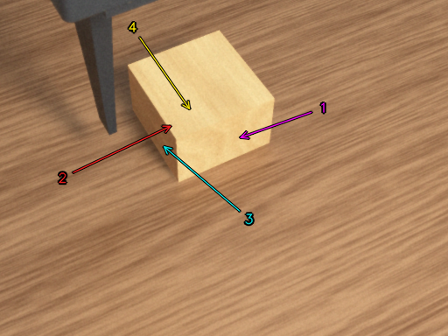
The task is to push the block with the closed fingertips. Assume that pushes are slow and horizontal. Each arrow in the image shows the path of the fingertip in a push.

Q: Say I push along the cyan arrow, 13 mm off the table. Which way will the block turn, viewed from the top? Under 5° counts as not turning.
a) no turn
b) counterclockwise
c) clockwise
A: c
